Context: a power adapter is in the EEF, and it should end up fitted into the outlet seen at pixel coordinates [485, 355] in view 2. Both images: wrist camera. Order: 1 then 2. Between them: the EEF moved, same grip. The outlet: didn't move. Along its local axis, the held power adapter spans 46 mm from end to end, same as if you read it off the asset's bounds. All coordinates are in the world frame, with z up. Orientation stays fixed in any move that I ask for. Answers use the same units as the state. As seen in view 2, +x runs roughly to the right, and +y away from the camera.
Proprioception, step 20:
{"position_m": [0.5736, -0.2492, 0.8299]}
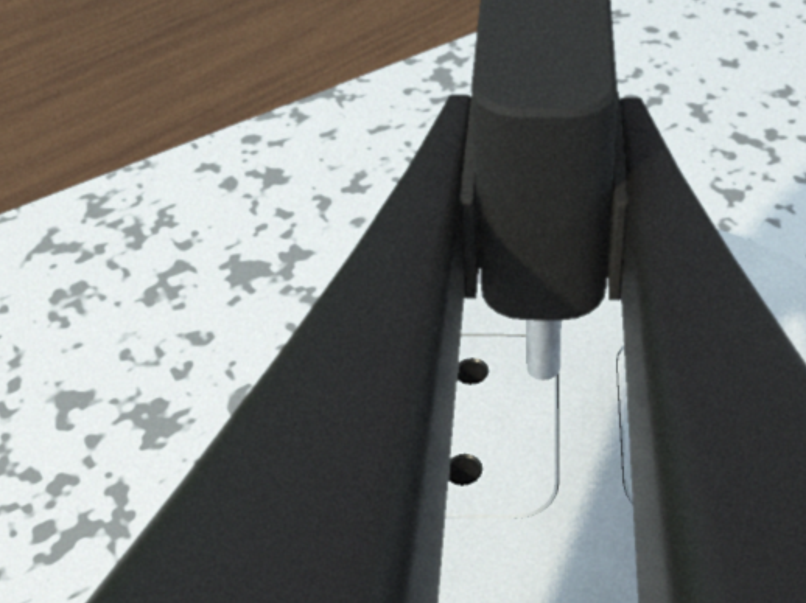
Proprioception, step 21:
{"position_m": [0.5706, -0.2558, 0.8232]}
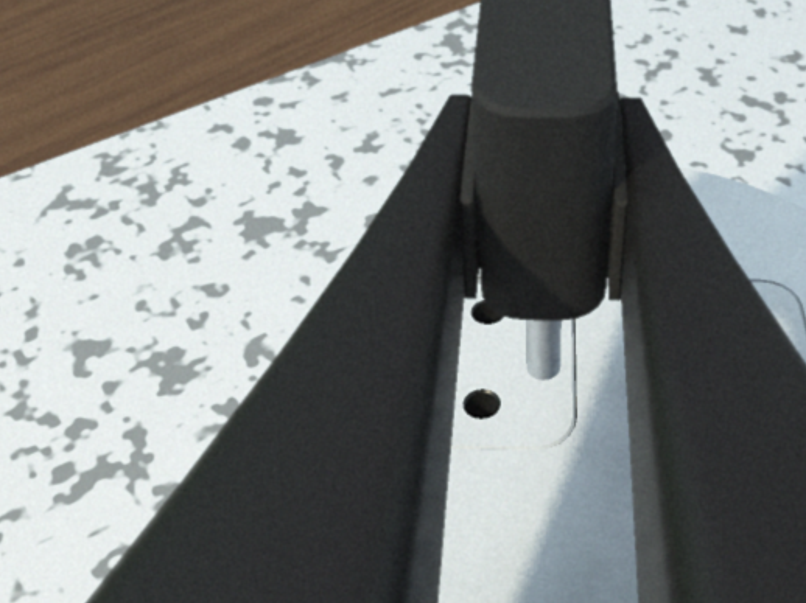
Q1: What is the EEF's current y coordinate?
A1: -0.2558
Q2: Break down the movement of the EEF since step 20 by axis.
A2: [-0.0030, -0.0066, -0.0067]
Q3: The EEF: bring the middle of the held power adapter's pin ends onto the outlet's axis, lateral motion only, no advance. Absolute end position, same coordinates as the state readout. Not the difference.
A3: [0.5622, -0.2430, 0.8232]
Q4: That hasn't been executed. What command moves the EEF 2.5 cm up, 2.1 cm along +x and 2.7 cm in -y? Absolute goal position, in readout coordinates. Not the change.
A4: [0.5916, -0.2828, 0.8482]
